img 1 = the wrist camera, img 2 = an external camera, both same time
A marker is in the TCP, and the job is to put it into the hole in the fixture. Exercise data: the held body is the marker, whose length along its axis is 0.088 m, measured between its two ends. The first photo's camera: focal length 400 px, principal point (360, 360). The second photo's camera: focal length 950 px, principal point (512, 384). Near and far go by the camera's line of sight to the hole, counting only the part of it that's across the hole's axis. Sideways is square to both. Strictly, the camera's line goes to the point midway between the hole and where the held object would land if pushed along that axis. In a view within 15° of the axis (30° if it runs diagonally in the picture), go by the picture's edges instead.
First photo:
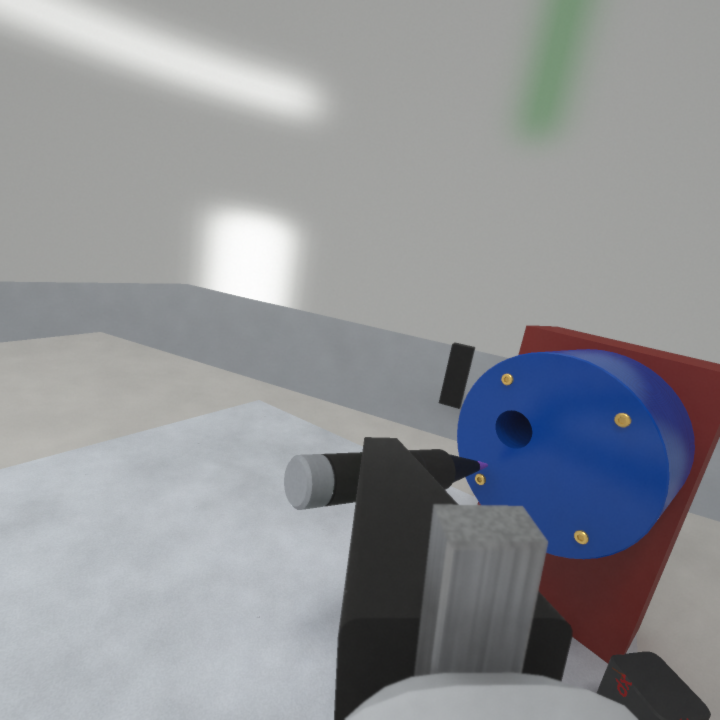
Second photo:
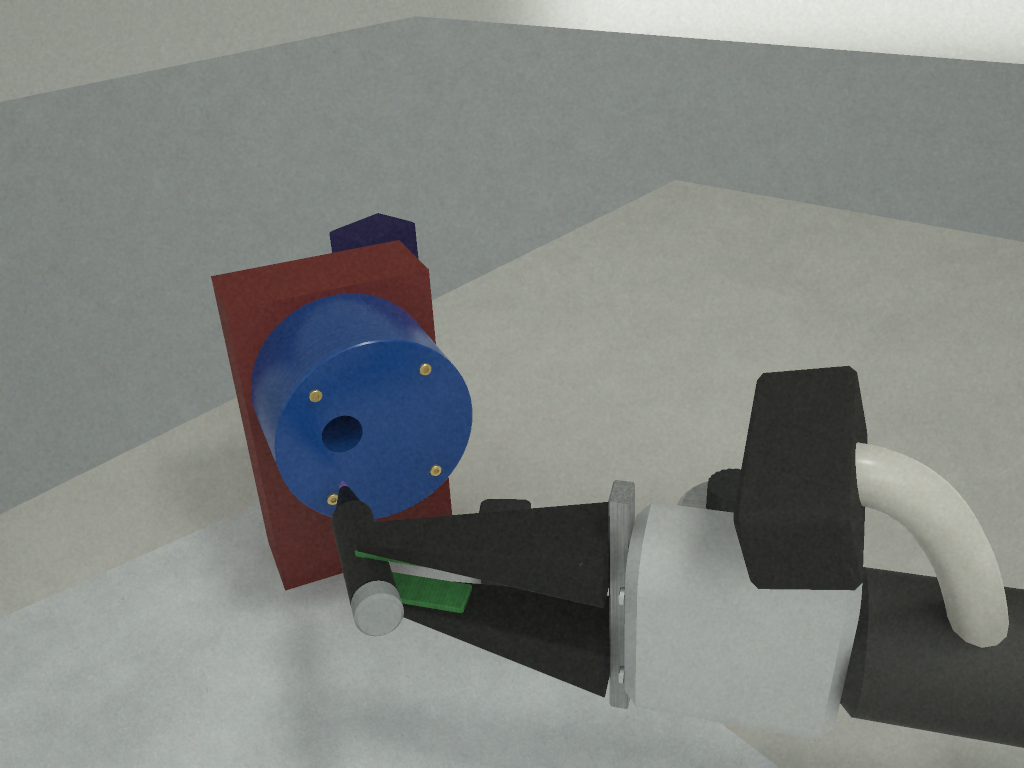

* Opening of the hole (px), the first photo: (513, 429)
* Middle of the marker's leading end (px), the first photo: (486, 465)
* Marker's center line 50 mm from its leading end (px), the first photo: (397, 473)
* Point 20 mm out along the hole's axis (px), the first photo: (487, 438)
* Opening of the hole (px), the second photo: (342, 434)
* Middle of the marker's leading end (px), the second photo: (342, 482)
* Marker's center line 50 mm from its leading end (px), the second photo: (361, 550)
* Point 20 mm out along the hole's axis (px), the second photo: (357, 460)
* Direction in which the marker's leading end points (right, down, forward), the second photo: [-0.28, -0.35, 0.89]
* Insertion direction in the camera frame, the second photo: [-0.40, -0.43, 0.81]
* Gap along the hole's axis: 6.2 mm
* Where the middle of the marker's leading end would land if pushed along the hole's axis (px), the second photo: (337, 474)
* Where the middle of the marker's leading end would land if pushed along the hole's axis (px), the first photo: (494, 461)
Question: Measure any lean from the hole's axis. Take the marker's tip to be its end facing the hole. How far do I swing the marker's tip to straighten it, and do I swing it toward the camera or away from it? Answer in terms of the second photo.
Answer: 8°, toward the camera
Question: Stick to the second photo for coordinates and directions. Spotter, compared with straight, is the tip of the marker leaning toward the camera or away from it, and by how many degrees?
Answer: Away from the camera, 8°
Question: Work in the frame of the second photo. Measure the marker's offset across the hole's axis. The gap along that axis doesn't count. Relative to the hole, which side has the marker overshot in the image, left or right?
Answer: Left
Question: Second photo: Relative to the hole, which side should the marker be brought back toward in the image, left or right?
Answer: Right
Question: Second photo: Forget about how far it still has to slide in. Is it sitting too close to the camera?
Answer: No
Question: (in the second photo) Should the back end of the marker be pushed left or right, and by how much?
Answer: Right, 5°
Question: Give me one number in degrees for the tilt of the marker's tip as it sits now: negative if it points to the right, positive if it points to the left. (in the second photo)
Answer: -5°
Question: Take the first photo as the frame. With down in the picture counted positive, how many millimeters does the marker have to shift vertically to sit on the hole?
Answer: -9.1 mm
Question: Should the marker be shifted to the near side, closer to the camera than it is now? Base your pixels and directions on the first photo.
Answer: Yes
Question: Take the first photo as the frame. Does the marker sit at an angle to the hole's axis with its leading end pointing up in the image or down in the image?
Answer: Down
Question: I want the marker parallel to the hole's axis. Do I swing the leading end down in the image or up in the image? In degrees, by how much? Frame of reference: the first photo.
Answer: Up, 10°
